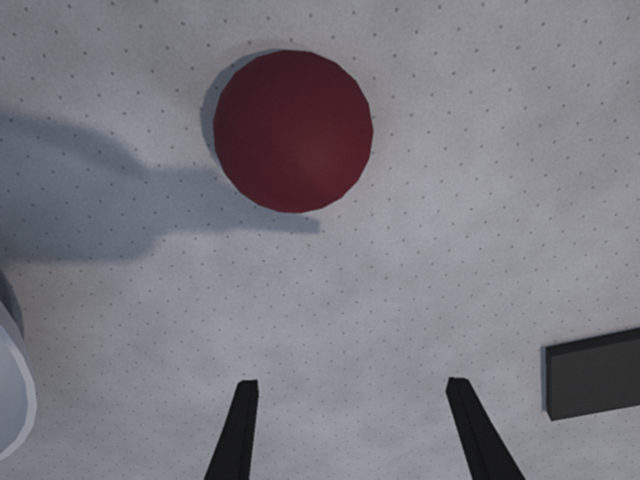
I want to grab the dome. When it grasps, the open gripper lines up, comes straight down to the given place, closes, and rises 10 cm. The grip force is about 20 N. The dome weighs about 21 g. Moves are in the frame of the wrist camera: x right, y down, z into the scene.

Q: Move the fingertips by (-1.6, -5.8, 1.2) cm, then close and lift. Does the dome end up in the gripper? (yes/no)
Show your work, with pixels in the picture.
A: Open fingertips: (208, 165) and (378, 164)
Their height above the table: 2.2 cm
Way in: clear.
The fingers overlap it by 0.4 cm from their tips.
They meet a corner or a slope.
That's too steep for friction to hold.
Answer: no
